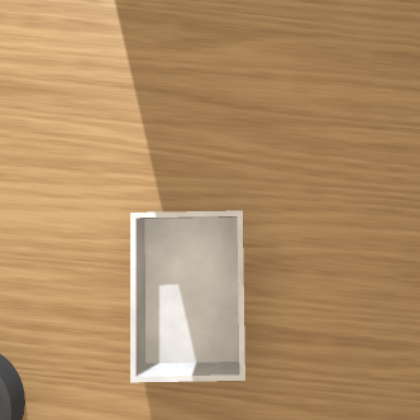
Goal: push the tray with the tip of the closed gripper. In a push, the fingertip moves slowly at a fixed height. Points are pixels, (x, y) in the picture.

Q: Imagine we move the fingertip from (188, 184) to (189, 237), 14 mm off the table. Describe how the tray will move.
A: It slides along with almost no turn.
